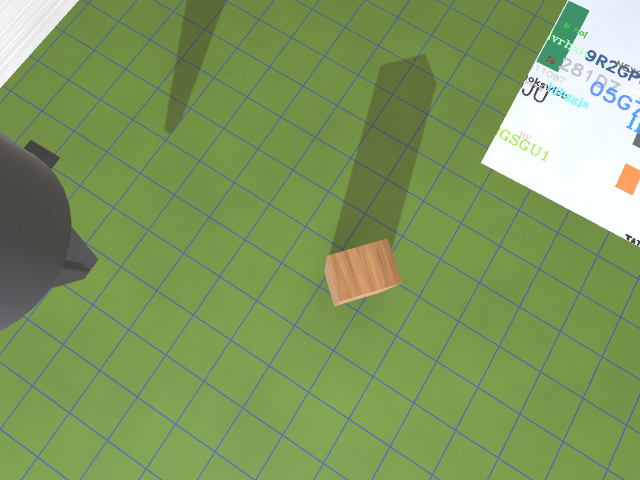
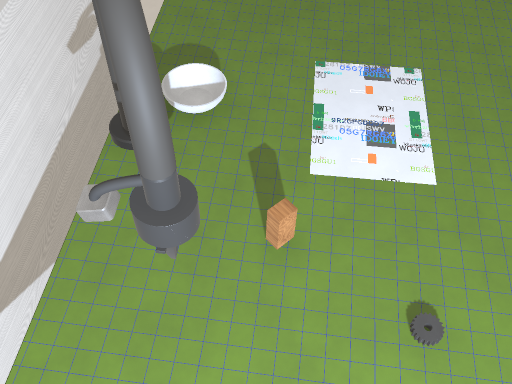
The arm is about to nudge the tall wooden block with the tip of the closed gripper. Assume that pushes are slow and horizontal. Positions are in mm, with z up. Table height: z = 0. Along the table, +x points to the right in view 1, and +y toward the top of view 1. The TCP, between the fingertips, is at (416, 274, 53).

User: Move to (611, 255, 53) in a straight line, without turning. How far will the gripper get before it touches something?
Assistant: About 134 mm

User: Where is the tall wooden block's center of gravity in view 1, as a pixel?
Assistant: (357, 276)
